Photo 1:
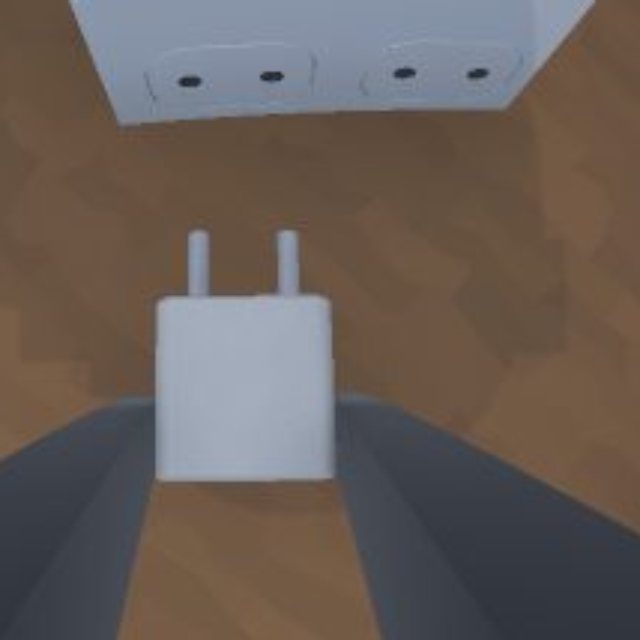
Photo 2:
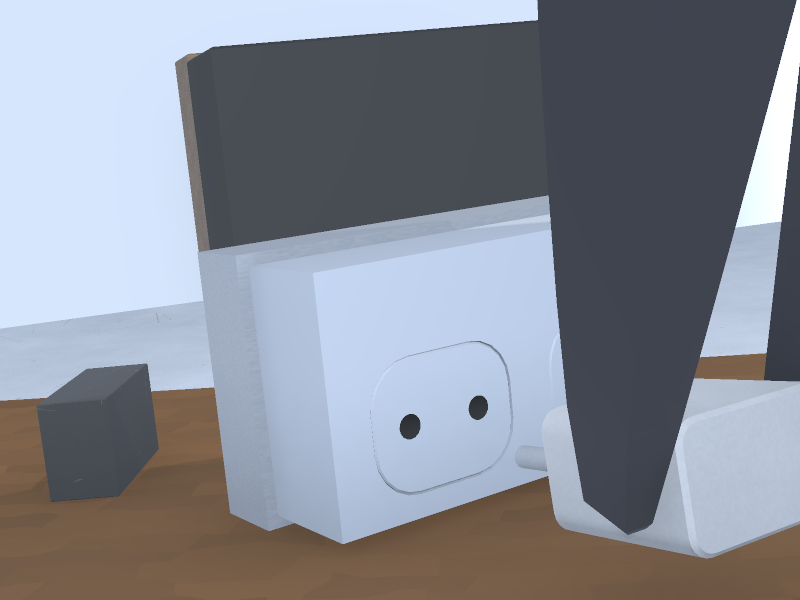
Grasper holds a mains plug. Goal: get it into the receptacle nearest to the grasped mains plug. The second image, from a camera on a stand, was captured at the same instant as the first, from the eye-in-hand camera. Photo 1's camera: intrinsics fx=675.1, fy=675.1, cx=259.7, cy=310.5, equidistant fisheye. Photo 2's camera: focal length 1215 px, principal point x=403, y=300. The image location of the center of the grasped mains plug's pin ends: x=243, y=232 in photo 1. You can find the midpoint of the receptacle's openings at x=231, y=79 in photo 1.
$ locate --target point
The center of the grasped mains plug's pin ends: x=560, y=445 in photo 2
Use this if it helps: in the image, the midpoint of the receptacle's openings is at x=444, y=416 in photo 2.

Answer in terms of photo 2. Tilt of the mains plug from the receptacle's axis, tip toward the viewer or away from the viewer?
away

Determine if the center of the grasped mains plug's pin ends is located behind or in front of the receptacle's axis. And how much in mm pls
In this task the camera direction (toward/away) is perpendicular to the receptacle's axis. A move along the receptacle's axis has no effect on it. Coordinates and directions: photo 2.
behind, 0.3 mm

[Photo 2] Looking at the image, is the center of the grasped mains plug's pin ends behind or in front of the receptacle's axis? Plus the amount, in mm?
behind, 0.3 mm

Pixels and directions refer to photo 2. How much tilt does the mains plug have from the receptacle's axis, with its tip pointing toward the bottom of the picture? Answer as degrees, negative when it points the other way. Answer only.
5

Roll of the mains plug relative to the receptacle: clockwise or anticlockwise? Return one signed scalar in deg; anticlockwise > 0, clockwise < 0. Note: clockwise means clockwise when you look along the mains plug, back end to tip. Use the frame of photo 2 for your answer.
0
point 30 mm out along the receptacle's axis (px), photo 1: x=239, y=200
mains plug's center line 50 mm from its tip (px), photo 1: x=245, y=468
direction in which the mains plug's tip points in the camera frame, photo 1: [-0.02, -0.97, 0.26]
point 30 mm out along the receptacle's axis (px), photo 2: x=534, y=439
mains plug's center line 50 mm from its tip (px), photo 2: x=753, y=466
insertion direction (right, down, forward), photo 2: [-0.57, -0.07, 0.82]
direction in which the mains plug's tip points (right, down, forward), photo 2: [-0.51, 0.03, 0.86]
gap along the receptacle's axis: 37.5 mm
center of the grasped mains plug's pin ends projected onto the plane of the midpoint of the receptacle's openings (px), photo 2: x=446, y=416
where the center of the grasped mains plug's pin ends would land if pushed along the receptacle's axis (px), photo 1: x=232, y=78

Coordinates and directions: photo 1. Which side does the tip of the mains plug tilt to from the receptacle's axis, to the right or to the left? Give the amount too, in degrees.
right, 3°
